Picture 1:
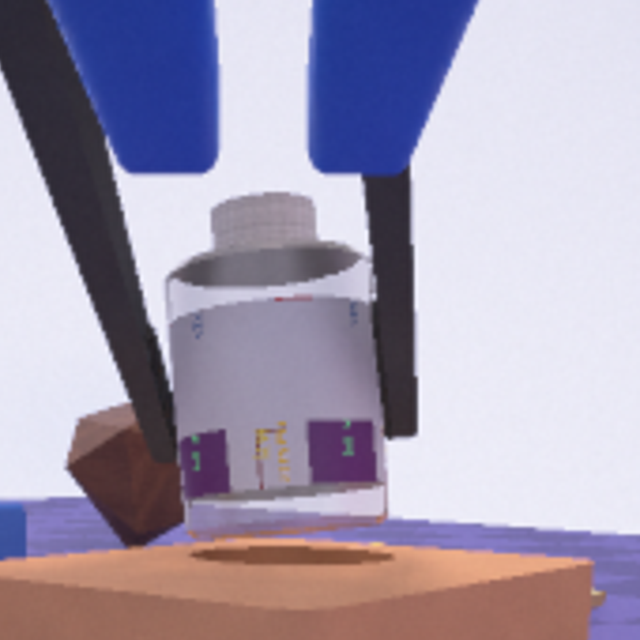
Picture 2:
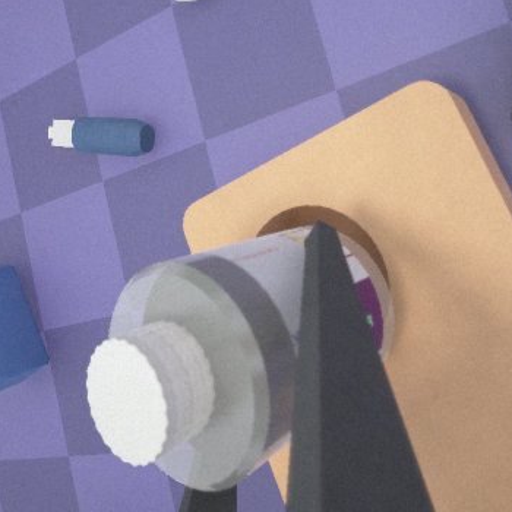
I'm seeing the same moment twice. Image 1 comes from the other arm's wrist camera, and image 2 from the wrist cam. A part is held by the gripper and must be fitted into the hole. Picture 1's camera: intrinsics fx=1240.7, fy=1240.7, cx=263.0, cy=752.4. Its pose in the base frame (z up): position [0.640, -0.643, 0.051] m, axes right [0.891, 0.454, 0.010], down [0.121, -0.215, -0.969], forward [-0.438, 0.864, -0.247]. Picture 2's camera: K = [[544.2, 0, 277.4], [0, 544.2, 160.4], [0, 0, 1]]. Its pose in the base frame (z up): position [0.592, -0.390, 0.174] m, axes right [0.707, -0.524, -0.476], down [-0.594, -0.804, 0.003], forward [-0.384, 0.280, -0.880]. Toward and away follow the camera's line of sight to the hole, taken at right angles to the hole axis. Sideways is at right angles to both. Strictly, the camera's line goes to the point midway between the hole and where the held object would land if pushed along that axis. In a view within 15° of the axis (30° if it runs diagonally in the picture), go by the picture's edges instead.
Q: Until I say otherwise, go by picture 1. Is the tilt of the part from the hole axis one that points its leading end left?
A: no
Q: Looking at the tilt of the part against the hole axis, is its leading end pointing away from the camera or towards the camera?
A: towards
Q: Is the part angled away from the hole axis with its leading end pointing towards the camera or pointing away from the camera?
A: towards
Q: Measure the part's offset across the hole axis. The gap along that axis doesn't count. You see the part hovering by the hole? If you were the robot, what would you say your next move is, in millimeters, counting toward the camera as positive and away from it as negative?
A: -7.0 mm
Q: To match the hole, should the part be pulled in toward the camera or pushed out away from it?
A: Pushed out
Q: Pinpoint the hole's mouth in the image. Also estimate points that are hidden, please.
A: (292, 555)
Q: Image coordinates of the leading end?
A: (288, 532)
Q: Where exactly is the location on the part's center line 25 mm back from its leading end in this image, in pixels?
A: (279, 418)
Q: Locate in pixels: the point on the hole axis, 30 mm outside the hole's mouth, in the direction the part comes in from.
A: (294, 421)
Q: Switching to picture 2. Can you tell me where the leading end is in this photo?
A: (322, 304)
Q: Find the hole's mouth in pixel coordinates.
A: (312, 284)
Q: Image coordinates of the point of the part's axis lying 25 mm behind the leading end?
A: (270, 330)
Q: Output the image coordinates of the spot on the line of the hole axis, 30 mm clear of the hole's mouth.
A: (263, 308)
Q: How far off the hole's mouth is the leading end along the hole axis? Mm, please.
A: 5.8 mm
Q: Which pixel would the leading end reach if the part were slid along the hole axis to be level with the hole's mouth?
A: (330, 300)
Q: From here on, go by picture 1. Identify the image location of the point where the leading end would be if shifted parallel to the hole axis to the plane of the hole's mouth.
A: (287, 557)
